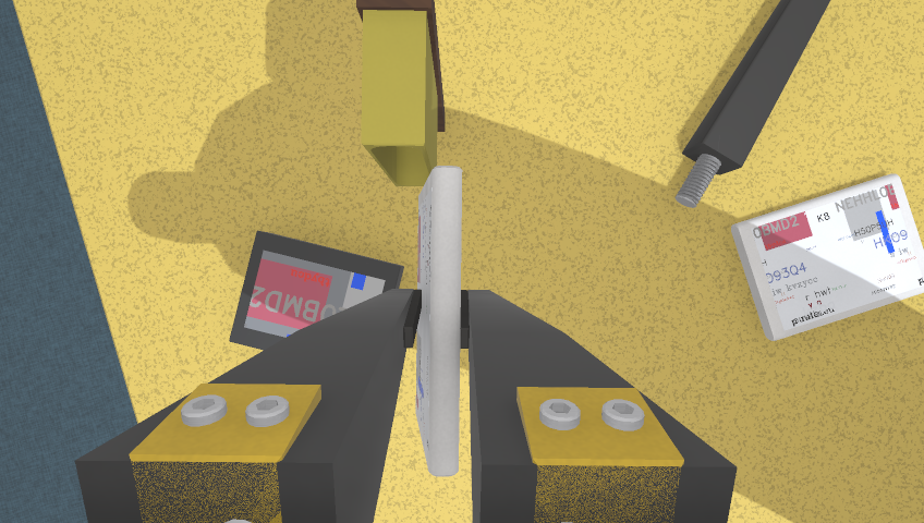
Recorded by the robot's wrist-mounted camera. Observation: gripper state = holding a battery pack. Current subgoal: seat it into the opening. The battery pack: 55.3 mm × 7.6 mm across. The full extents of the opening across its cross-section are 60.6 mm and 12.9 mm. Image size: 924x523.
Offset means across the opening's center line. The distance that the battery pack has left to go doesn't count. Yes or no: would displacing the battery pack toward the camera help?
No

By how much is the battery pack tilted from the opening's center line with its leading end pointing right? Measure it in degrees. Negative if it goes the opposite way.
0

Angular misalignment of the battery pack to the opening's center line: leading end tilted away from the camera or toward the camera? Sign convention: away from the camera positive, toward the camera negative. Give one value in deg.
0

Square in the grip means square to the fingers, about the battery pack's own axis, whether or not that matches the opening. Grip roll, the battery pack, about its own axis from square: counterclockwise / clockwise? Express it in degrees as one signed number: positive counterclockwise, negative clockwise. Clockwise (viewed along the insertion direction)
-9

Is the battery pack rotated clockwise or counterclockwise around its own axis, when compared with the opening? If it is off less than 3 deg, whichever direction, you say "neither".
clockwise

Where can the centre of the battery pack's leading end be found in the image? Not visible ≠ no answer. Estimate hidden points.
(436, 183)

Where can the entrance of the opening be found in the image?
(406, 170)

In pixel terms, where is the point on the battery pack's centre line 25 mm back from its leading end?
(435, 266)

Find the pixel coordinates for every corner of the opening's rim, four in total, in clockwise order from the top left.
(367, 146), (420, 146), (433, 186), (397, 185)

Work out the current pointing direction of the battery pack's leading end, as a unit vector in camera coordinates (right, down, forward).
[0.01, -1.00, 0.01]

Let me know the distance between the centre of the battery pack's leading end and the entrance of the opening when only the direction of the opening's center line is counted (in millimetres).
4 mm

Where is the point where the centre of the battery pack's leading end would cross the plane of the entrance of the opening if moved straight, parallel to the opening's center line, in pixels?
(437, 169)

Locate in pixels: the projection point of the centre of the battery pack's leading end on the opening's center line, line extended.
(406, 184)
